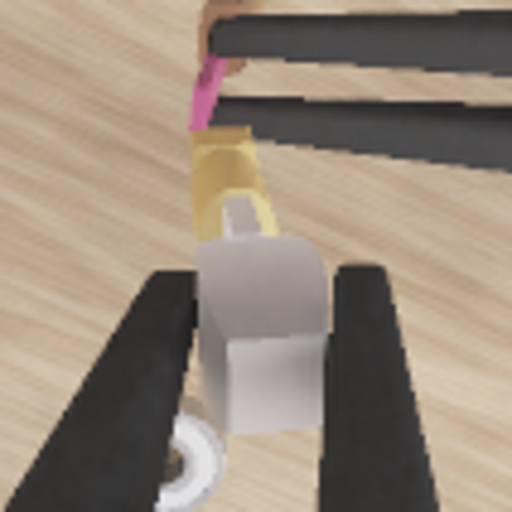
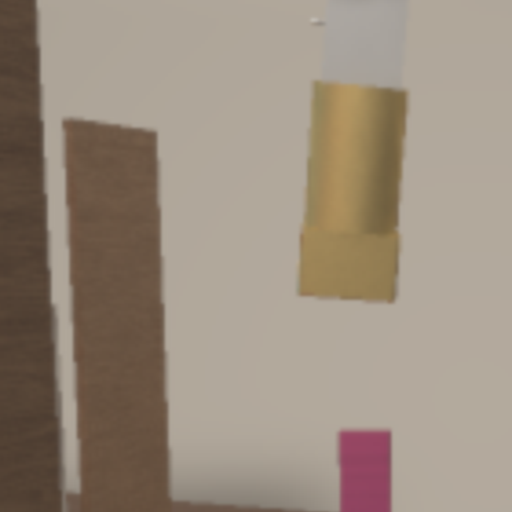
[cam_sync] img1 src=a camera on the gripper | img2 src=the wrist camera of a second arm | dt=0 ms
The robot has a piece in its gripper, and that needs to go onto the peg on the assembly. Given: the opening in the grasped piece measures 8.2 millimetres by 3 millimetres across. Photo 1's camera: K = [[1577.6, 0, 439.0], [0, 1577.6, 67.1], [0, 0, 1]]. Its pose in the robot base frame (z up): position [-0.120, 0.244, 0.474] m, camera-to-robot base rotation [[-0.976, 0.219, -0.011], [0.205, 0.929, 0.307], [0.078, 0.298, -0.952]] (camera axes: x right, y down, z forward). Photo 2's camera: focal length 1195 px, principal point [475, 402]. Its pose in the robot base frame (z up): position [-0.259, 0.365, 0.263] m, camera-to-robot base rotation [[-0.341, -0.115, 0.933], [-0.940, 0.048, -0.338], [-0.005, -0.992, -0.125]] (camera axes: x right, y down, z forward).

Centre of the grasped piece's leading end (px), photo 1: [221, 174]
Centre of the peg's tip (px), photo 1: [198, 111]
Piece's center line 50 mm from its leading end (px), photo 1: [252, 292]
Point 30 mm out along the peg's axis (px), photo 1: [175, 180]
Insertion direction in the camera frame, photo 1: [-0.04, -0.29, 0.96]
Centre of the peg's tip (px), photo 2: [365, 431]
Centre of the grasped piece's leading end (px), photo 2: [345, 294]
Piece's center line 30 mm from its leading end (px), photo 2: [361, 82]
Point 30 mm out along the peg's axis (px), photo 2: [362, 232]
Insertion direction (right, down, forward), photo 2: [0.01, 1.00, 0.08]
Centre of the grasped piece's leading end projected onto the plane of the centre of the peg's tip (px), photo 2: [347, 435]
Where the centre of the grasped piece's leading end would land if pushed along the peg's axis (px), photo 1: [234, 127]
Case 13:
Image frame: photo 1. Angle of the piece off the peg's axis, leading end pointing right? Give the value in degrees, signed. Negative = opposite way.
-8
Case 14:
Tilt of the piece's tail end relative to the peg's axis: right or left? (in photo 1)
Right
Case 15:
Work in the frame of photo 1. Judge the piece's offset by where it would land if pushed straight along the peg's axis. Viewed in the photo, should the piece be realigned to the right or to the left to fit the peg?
Left
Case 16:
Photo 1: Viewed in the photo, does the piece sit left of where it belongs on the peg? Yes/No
No
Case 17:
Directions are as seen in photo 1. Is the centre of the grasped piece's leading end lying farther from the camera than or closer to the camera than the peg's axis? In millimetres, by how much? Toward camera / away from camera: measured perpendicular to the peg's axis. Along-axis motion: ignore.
Farther, 0.9 mm
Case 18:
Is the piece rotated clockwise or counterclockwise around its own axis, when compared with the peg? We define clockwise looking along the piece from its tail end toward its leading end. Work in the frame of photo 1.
Counterclockwise
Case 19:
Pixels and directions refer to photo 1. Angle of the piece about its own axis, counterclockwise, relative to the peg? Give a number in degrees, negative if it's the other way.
7
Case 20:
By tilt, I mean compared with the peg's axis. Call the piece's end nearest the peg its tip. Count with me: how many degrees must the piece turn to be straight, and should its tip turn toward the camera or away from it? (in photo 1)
7 degrees, toward the camera.
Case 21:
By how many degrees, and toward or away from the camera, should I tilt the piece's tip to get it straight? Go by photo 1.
7 degrees, toward the camera.
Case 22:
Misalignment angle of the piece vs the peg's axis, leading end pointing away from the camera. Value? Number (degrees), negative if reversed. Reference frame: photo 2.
10
